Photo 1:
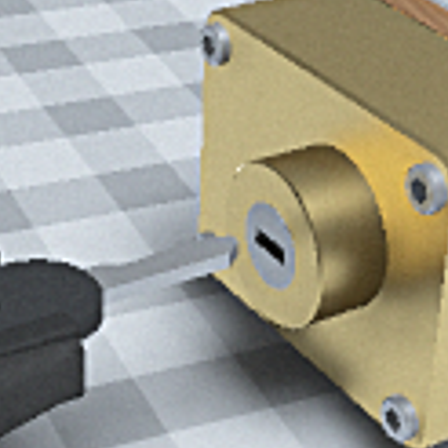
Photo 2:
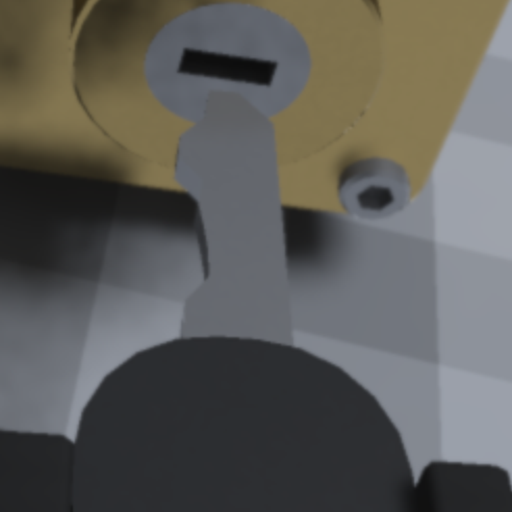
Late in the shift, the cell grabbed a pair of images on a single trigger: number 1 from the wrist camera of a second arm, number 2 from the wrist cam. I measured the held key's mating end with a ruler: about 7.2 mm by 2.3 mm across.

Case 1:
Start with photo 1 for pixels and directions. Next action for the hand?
Turn the held key 4° clockwise, as seen from its back end. Shift the held key 1.6 mm toward the bottom of the picture. Then guide it straight in.
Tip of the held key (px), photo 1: (234, 244)
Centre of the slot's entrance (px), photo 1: (270, 246)
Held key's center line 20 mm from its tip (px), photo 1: (111, 281)
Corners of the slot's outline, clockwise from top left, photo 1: (256, 226), (285, 250), (284, 266), (255, 242)
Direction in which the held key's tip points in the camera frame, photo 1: [0.84, -0.25, 0.48]
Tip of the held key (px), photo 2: (221, 102)
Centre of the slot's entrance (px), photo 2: (227, 67)
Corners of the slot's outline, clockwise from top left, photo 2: (183, 47), (278, 61), (270, 86), (176, 72)
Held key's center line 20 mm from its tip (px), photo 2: (232, 317)
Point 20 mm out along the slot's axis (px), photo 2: (238, 264)
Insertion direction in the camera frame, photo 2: [0.00, -0.61, 0.79]
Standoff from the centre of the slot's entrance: 5.5 mm
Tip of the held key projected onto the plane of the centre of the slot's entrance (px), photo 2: (219, 53)
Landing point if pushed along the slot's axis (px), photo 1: (266, 235)
